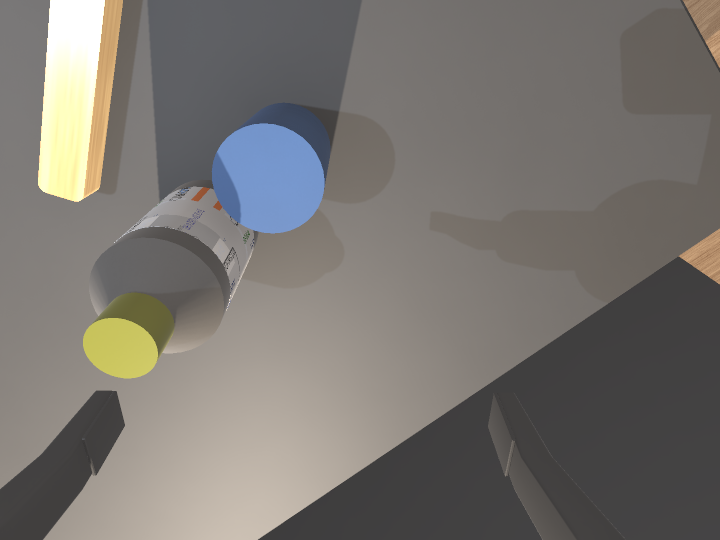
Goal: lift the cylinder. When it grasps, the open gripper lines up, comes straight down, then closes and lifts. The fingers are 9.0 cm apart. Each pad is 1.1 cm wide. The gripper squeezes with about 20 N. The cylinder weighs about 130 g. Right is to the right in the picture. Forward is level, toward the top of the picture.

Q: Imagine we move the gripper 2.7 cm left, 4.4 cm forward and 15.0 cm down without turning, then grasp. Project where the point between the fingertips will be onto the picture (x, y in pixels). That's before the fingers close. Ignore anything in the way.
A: (272, 122)

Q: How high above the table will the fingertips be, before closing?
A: 4.5 cm

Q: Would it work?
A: No

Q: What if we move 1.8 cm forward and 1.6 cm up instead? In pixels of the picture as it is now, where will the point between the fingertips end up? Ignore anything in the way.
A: (296, 393)

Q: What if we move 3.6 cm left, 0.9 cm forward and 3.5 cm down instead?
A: (194, 306)

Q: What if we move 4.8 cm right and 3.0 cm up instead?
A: (545, 514)
